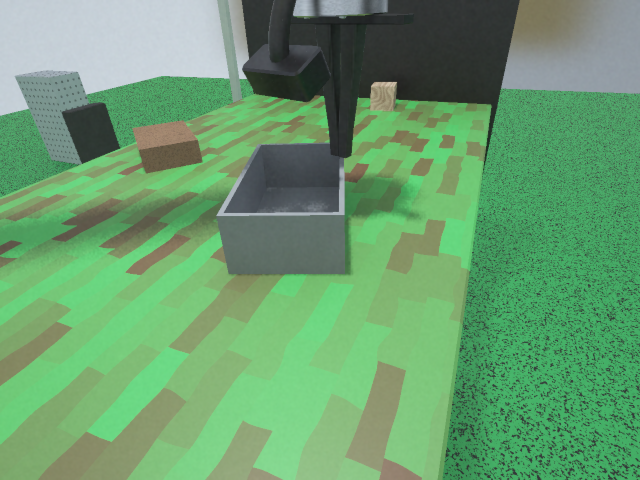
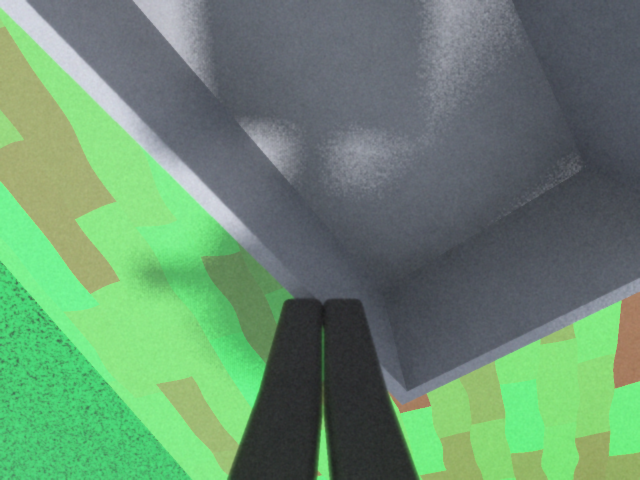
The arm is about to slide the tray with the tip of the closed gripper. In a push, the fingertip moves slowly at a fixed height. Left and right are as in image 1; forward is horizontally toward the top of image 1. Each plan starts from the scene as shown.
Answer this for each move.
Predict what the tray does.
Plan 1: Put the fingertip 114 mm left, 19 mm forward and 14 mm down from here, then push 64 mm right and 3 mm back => It slides, and turns clockwise by about 25° (seen from above).
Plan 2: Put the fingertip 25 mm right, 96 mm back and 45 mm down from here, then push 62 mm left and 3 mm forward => It slides, and turns clockwise by about 25° (seen from above).
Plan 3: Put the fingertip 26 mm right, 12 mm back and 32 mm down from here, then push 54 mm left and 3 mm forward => It slides, and turns counterclockwise by about 20° (seen from above).
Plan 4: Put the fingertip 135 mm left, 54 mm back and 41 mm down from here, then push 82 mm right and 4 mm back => It slides, and turns counterclockwise by about 25° (seen from above).
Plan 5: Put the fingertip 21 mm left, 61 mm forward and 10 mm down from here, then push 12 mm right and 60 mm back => It slides, and turns clockwise by about 20° (seen from above).
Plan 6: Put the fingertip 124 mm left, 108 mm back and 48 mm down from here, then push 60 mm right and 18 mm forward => It slides, and turns counterclockwise by about 20° (seen from above).
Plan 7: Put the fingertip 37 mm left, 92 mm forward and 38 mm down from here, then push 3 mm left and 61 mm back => It slides along with almost no turn.
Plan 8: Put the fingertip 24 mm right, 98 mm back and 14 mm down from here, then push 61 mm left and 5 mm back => It slides, and turns clockwise by about 20° (seen from above).
